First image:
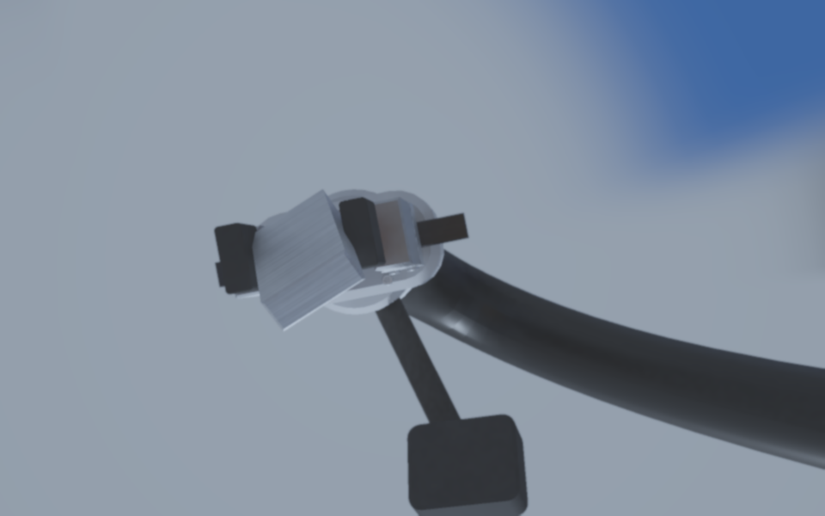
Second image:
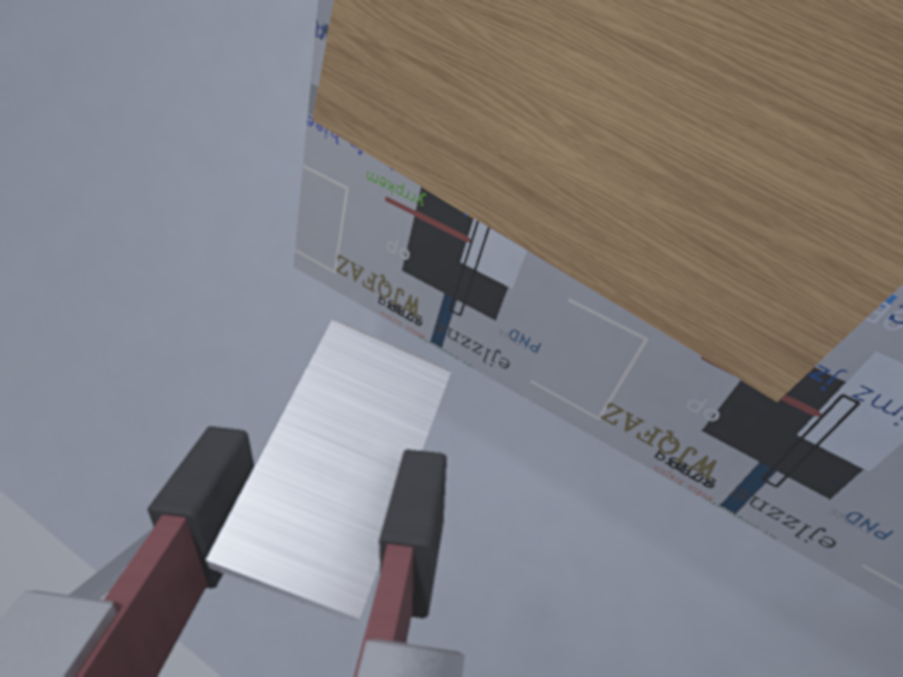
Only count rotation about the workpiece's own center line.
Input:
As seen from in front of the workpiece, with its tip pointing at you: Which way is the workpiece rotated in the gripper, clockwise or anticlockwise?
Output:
anticlockwise

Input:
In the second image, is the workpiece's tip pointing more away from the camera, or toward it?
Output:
away
